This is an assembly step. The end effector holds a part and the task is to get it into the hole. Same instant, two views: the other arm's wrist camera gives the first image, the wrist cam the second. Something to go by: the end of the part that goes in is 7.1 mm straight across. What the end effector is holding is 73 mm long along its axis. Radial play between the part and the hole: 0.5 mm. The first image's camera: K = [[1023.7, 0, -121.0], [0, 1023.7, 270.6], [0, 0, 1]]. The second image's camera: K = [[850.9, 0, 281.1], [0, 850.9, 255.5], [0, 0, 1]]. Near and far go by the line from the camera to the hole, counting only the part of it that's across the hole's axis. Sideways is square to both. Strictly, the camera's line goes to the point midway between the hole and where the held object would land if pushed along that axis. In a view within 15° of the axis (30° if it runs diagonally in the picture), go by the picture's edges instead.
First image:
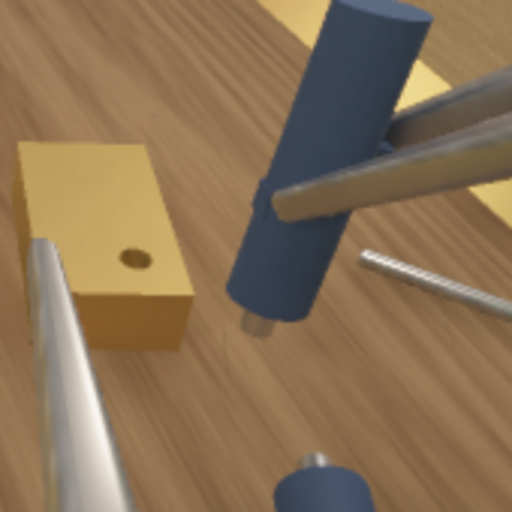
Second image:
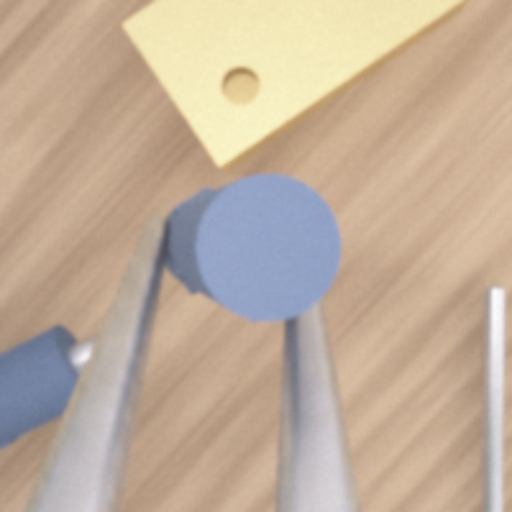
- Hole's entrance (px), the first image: (135, 258)
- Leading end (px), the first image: (255, 329)
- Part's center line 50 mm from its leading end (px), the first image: (337, 120)
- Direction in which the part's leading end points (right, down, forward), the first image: [-0.14, 0.86, 0.49]
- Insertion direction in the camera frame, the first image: [-0.02, 0.77, 0.64]
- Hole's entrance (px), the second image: (240, 85)
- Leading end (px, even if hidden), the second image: (199, 242)
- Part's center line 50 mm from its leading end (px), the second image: (239, 245)
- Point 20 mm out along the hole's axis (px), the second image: (235, 65)
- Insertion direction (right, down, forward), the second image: [0.00, -0.02, 1.00]
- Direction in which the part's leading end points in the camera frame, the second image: [-0.21, -0.02, 0.98]
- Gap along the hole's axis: 0.9 mm
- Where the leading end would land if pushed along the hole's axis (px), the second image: (200, 242)
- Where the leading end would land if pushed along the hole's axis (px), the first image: (254, 332)

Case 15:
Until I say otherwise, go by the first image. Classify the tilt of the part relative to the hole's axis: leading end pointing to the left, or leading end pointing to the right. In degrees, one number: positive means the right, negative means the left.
-3

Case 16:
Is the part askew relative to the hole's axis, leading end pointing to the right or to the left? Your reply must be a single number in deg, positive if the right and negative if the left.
-3

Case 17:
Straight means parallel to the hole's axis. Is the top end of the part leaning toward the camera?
No

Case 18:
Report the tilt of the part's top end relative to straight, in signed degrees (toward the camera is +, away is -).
-12°

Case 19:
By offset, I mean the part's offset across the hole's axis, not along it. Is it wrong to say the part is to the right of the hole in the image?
No

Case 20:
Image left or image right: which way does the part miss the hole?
Image right

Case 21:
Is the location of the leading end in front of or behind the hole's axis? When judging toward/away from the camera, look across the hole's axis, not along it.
In front

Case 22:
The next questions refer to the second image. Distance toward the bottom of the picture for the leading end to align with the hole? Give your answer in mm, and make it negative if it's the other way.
-32.4

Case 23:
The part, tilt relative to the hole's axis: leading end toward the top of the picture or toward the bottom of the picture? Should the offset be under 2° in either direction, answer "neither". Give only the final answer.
neither
